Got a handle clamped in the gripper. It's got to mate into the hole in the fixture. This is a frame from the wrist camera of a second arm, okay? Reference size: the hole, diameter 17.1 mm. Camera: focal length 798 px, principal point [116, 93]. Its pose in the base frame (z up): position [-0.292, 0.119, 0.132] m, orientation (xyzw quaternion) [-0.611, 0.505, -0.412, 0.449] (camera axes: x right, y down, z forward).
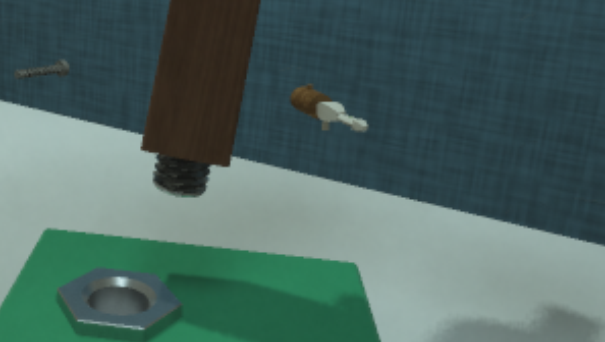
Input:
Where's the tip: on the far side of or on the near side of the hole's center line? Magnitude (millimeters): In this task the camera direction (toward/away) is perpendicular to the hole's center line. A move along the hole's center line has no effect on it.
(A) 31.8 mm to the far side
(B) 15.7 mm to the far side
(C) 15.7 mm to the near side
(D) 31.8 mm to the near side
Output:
B

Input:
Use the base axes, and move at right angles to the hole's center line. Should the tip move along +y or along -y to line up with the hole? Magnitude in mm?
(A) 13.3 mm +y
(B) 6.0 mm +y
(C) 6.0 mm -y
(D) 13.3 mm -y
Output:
A

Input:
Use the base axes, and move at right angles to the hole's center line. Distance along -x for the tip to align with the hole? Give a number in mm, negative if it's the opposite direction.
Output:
16.9

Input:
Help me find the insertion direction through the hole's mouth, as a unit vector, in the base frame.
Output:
[0.00, 0.00, -1.00]

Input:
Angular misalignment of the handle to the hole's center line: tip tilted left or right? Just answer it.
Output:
Left

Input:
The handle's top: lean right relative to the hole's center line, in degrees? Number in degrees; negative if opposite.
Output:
6

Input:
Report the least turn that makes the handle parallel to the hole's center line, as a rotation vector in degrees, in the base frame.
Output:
[-6, 0, 0]

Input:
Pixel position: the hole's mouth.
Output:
[119, 295]

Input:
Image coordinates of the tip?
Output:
[178, 186]

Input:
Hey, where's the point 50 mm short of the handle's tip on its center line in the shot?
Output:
[211, 16]

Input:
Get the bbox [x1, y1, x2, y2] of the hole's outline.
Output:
[88, 280, 149, 311]

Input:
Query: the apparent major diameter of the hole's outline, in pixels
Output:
62 px

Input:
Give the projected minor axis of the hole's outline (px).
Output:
31 px

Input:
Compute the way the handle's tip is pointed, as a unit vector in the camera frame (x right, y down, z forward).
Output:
[-0.16, 0.95, 0.27]

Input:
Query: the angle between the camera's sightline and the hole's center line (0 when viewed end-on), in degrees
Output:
61°

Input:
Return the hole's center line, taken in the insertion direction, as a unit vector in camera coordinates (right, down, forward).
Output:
[-0.05, 0.97, 0.26]

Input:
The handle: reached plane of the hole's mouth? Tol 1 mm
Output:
No

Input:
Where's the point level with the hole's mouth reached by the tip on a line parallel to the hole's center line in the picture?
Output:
[172, 272]
